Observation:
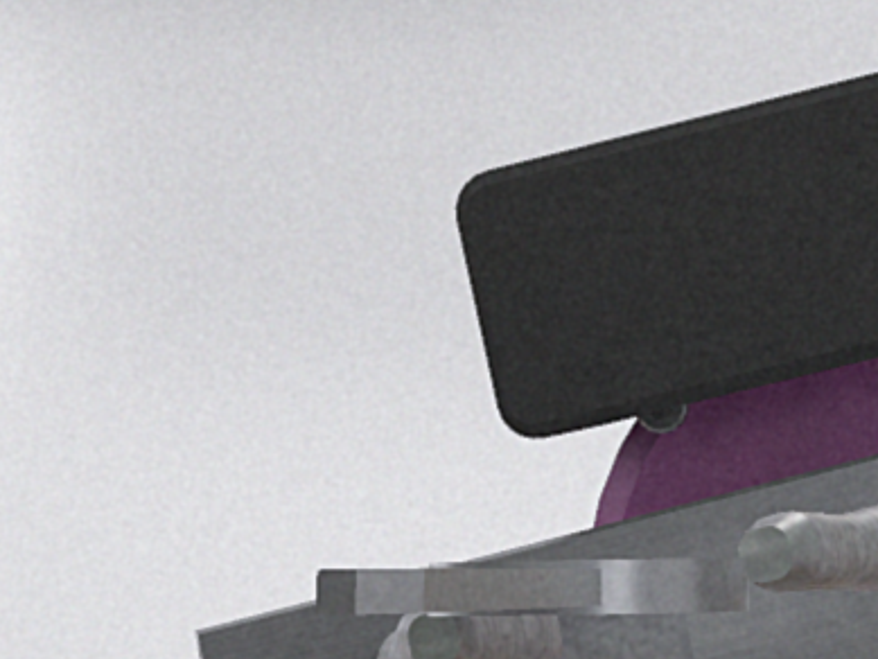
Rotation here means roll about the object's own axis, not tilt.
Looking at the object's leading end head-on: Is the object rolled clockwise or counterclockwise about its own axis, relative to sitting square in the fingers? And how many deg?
Clockwise, 13 degrees
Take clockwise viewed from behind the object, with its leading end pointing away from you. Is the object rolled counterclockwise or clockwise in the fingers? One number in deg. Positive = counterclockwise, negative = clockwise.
13
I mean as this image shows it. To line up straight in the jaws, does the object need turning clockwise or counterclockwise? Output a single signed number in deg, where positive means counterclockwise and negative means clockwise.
13
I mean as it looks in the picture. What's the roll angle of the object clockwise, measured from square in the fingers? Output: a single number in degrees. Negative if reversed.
13
